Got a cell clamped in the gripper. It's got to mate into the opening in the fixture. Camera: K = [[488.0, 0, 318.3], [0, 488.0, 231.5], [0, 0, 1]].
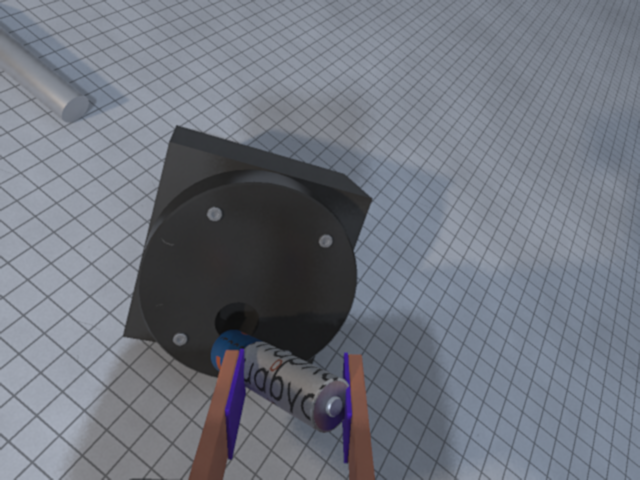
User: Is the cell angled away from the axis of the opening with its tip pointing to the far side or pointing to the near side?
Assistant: far side
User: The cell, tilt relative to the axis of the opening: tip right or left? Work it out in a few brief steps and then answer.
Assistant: Tip at [229, 350]
50 mm back along its center line: [332, 405]
If it were straight, that would be at [238, 468]
The difference has a component of 101.2 px right
At about 4.06 px/mm, that's 101.2 / 4.06 = 24.9 mm
Its tail end leans asin(24.9 / 50) = 30° that way, so its tip points left
Answer: left
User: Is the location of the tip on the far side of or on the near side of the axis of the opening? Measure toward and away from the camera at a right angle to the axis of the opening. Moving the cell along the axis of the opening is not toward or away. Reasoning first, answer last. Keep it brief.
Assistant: Tip at [229, 350], opening at [237, 322]
Gap along the axis ≈ 13.4 mm
Pushed straight in, it lands at [228, 329]
Its miss has a component of 6.5 px to the far side
Scale that way ≈ 2.45 px/mm
Offset = 6.5 / 2.45 = 2.7 mm
Answer: far side
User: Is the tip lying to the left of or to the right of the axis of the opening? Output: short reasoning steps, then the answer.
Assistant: Tip at [229, 350], opening at [237, 322]
Gap along the axis ≈ 13.4 mm
Pushed straight in, it lands at [228, 329]
Its miss has a component of 9.8 px left
Scale that way ≈ 2.85 px/mm
Offset = 9.8 / 2.85 = 3.4 mm
Answer: left
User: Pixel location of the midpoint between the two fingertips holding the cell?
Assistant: [293, 373]
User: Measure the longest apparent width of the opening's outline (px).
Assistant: 45
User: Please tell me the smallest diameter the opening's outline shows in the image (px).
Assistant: 39
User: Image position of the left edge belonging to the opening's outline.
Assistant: [214, 324]
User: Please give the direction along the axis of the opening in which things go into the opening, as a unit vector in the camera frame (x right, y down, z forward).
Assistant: [-0.21, -0.34, 0.92]
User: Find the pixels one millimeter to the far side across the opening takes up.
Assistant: 2.5
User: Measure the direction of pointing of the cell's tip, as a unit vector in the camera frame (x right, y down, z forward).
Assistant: [-0.66, -0.10, 0.74]
